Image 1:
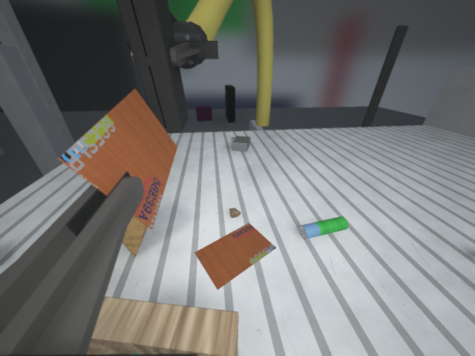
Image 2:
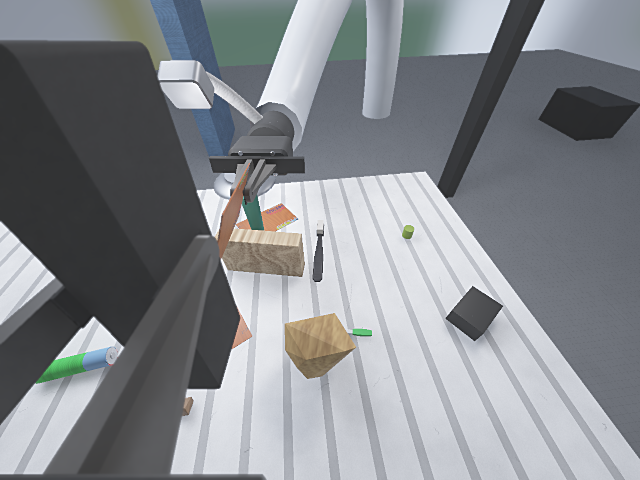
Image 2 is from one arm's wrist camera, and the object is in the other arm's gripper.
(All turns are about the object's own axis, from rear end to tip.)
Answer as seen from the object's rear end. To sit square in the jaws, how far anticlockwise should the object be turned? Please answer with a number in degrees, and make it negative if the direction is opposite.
-20
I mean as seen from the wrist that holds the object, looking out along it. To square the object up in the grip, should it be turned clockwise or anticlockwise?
clockwise
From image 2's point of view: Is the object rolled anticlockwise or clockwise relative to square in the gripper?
clockwise
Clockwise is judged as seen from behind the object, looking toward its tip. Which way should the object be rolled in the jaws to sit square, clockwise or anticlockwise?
clockwise
